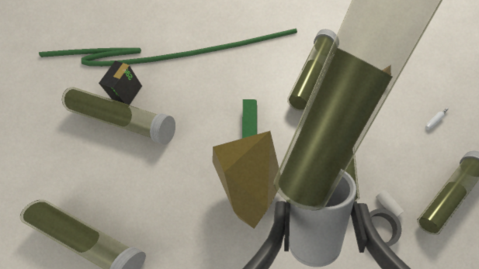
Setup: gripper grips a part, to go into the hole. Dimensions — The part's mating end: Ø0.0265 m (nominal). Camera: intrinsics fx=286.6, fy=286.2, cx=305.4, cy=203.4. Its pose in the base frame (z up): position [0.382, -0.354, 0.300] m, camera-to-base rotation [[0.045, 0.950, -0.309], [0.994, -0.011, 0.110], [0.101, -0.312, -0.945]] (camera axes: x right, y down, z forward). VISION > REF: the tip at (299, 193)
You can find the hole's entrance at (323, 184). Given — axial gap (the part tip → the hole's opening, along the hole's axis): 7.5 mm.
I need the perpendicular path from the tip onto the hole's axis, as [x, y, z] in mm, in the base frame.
[-12.3, 13.6, -5.3]
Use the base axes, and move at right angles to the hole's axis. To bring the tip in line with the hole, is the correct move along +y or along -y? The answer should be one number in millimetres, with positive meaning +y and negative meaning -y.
+13.6
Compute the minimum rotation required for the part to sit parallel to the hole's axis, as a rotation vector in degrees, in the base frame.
[20, 12, 9]
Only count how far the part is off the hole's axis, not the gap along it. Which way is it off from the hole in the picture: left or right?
Left
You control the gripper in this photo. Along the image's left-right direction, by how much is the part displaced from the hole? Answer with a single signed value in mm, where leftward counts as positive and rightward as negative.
+11.2 mm
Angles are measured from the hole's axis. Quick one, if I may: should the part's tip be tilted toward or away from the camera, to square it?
Away
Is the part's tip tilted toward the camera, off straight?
Yes.
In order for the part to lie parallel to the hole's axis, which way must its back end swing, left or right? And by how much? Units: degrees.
left, 20 deg
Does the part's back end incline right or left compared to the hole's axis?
right
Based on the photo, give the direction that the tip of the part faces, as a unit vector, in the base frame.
[0.56, -0.36, -0.75]
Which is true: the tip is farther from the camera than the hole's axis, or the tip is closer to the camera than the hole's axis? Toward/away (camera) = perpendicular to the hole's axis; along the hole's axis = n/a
closer
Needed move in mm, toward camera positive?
-15.5 mm
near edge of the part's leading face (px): (299, 207)
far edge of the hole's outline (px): (324, 167)
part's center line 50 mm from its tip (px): (351, 89)
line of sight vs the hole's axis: 47 deg
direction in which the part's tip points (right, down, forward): [-0.40, 0.77, 0.49]
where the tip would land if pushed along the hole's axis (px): (299, 204)
